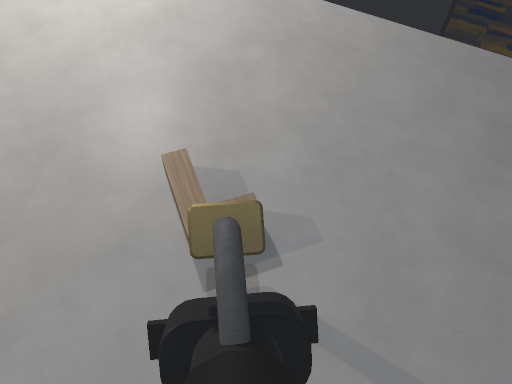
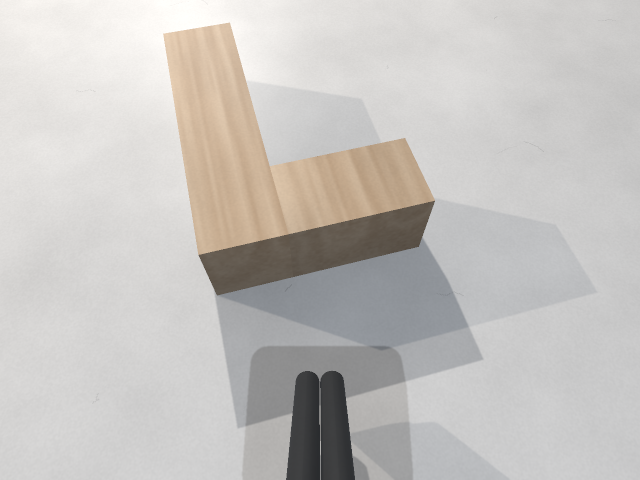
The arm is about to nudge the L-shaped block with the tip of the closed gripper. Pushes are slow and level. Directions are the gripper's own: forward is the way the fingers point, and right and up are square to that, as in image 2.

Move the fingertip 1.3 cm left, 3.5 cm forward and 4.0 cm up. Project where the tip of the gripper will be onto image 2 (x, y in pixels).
[276, 218]

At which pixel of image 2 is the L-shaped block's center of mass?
[260, 165]

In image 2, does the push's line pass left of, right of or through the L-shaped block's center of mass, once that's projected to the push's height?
Through it

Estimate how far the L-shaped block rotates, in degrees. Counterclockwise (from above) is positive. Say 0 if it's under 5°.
0
